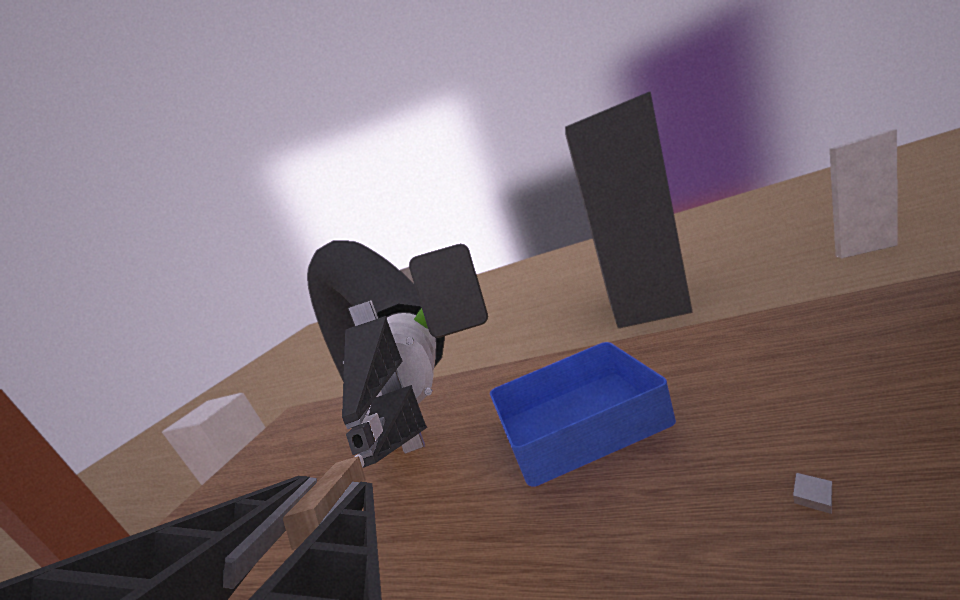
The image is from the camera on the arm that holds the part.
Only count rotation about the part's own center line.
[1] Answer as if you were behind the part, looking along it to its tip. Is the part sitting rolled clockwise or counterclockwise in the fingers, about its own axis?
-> Counterclockwise
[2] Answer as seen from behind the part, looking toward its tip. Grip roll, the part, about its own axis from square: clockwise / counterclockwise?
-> Counterclockwise
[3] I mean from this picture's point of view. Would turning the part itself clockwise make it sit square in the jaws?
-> Yes
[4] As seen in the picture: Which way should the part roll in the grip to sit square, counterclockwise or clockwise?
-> Clockwise
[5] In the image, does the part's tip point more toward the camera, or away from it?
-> Away
